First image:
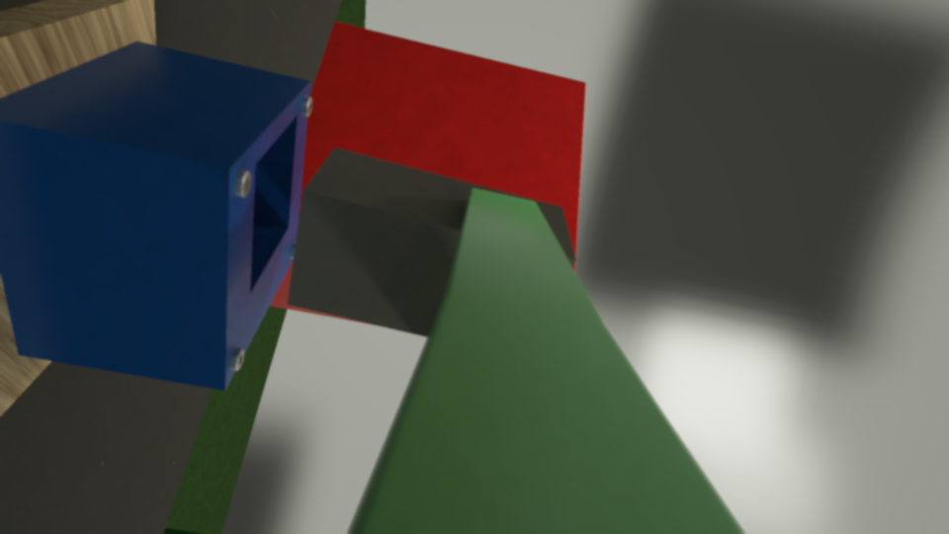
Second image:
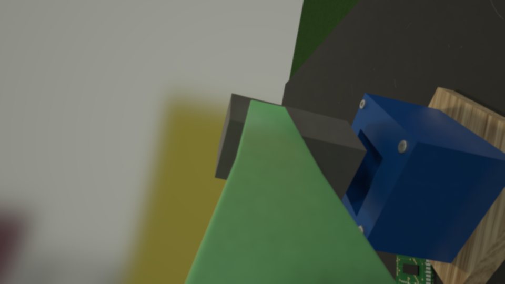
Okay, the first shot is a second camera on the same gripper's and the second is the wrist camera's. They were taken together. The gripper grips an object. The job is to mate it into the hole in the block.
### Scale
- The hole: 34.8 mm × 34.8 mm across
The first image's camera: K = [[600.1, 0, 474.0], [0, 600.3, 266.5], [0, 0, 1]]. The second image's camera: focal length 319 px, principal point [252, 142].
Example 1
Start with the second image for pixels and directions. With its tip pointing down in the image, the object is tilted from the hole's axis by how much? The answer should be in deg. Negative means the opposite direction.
+1.0
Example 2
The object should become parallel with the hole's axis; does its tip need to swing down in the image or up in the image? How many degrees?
up, 1.0°
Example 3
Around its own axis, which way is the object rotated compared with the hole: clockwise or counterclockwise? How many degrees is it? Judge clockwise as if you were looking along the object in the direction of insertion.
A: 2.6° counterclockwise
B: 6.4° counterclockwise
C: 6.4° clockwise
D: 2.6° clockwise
D
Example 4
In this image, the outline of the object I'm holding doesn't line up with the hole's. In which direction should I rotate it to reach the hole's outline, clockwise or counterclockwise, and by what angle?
Counterclockwise, 2.6°.
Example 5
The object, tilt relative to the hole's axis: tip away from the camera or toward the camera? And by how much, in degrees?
away, 2.3°
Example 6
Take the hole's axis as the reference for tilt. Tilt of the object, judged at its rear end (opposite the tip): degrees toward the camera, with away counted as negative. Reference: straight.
2.3°
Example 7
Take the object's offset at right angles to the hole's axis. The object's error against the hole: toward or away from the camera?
Toward
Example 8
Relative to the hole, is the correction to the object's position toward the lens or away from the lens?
Away from the lens
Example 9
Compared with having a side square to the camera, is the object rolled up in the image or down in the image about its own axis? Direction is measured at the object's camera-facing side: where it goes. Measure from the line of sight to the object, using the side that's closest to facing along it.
down
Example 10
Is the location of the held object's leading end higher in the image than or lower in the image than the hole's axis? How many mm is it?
higher, 3.8 mm
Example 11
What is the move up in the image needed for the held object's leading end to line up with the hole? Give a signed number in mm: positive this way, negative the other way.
-3.8
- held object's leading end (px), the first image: [311, 222]
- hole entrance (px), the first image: [274, 200]
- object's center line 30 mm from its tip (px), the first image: [423, 250]
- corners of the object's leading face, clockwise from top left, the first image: [335, 147], [318, 247], [286, 304], [302, 190]
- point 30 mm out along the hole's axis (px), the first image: [390, 225]
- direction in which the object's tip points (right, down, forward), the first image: [-0.97, -0.24, -0.10]
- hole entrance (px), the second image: [358, 170]
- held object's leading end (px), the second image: [344, 160]
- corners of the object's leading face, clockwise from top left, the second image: [347, 121], [367, 151], [340, 202], [326, 167]
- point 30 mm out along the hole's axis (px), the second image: [305, 159]
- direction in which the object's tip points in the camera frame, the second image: [0.97, 0.21, 0.15]
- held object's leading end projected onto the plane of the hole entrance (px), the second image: [361, 164]
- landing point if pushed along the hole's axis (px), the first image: [273, 214]
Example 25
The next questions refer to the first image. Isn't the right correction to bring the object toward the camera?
Yes
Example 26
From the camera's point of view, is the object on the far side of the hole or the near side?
The far side
